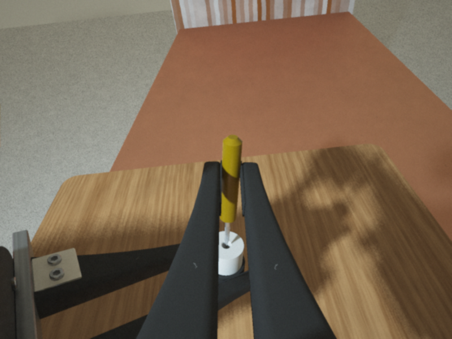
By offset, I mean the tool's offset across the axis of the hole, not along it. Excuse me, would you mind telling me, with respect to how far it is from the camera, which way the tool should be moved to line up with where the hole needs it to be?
Farther from the camera

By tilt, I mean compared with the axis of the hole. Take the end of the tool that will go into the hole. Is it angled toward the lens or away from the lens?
Toward the lens

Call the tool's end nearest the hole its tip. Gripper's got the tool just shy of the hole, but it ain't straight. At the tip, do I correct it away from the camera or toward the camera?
Away
